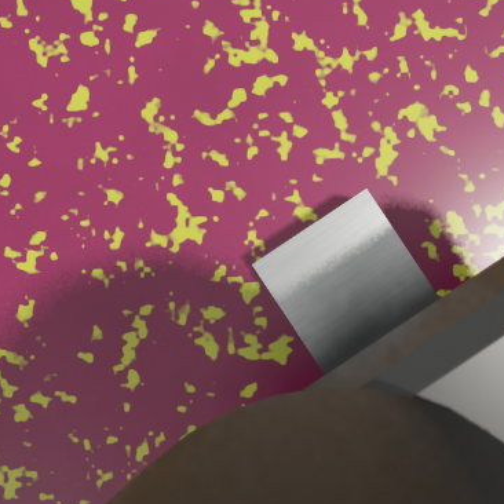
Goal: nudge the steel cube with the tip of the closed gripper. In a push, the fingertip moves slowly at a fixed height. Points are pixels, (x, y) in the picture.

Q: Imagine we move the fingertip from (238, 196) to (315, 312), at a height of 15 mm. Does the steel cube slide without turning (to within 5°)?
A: No
